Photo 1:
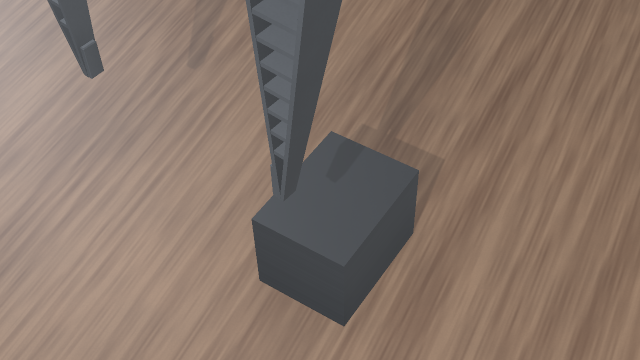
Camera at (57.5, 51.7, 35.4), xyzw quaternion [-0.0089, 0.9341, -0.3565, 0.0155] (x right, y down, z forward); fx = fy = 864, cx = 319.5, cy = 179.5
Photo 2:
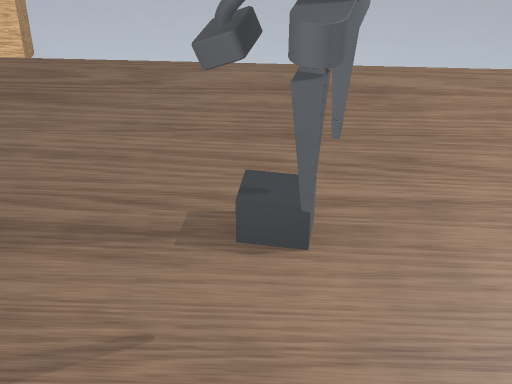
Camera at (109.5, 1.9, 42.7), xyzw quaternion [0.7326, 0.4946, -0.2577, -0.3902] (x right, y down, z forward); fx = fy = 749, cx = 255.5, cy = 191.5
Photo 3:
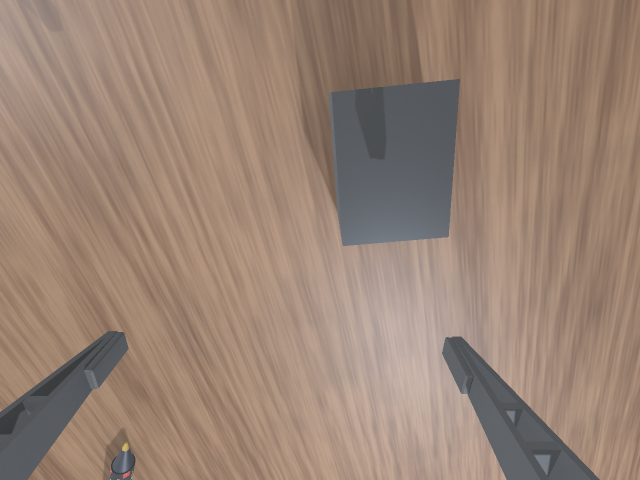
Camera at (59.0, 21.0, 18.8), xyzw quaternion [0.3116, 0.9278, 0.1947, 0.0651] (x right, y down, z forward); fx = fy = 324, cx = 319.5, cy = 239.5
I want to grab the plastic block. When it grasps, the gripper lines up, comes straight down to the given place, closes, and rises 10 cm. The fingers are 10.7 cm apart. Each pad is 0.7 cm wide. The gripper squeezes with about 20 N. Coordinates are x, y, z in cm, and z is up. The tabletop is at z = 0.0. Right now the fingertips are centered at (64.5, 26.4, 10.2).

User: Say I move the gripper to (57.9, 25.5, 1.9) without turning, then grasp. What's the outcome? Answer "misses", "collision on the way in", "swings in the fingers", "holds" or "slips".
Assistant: holds

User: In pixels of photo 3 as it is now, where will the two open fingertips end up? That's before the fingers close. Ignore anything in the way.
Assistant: (285, 159) and (492, 163)

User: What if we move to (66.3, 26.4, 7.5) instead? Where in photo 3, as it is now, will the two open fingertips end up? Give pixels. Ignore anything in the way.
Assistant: (133, 317) and (383, 321)

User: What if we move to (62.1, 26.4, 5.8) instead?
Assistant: (216, 246) and (456, 251)
